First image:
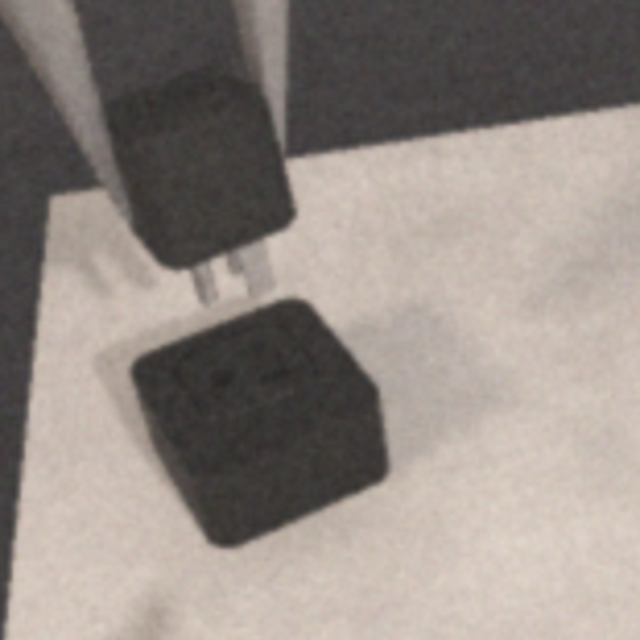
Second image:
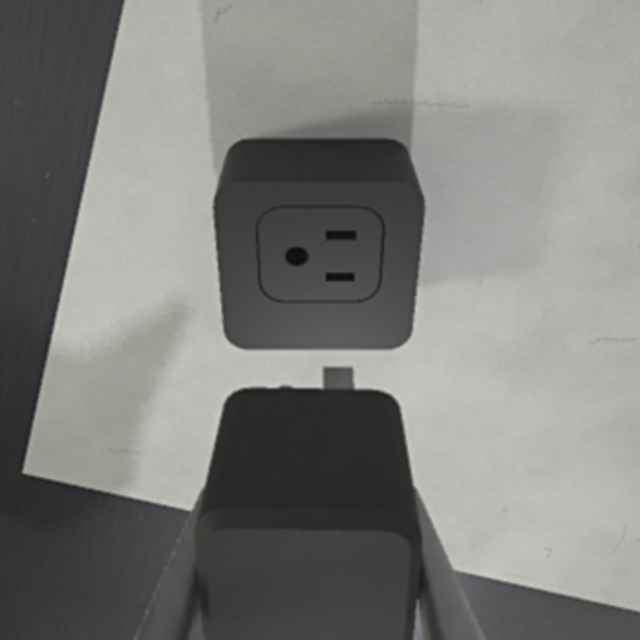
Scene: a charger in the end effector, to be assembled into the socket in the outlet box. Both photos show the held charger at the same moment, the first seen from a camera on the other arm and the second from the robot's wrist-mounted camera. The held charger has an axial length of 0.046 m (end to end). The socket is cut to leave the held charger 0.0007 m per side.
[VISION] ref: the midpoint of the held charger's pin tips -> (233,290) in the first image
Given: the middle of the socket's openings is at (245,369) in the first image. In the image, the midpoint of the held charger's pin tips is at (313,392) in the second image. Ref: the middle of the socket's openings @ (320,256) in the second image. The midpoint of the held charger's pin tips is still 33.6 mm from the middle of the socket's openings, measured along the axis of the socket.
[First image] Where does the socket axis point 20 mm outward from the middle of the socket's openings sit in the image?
(231,306)

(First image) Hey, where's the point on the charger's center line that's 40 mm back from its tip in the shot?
(185,129)

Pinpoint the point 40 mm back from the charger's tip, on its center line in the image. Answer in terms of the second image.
(308,559)

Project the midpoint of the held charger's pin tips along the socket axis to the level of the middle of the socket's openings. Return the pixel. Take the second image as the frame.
(312,295)

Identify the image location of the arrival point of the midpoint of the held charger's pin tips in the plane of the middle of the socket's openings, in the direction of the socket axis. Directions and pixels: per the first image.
(258,399)

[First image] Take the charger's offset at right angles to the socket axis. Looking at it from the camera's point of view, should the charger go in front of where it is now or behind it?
behind

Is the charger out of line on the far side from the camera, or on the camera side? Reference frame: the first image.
On the camera side, 12.4 mm.

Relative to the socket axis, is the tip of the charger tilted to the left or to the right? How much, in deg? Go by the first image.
Right, 3 deg

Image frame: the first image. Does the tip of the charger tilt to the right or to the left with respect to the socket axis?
Right

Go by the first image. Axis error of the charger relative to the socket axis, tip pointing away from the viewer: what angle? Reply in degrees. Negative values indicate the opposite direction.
-7

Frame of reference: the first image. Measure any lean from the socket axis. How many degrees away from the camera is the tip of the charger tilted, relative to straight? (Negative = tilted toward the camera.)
-7°
